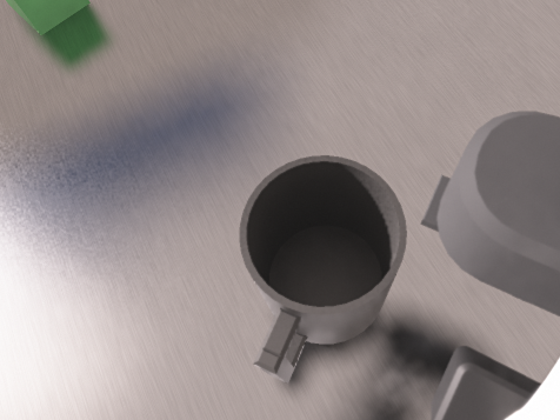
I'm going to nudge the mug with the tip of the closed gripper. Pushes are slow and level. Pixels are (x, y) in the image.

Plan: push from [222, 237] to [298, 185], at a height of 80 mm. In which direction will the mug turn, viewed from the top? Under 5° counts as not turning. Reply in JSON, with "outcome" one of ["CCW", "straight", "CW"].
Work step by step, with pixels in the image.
In the image, it goes mostly right.
The center of mass is at [320, 271]. Projected to the push's height, it's at [318, 252].
The push's line passes above the center of mass.
Pushing right, above the center of mass, turns it clockwise.
Answer: {"outcome": "CW"}
